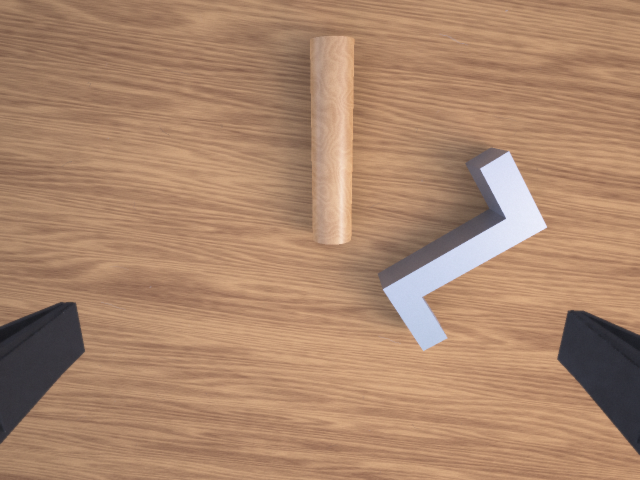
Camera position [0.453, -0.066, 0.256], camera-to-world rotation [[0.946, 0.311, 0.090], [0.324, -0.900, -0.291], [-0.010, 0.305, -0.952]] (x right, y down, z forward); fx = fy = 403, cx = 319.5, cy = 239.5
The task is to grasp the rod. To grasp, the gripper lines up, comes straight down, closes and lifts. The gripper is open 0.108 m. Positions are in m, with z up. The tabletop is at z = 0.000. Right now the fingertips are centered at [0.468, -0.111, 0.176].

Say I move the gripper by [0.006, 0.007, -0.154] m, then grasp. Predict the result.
It slips out of the fingers as they lift.

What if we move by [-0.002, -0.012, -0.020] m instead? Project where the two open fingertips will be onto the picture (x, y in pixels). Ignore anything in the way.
[107, 325] and [493, 332]

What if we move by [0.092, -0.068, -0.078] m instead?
[345, 418] and [571, 422]

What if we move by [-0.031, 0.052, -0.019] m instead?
[27, 51] and [505, 57]
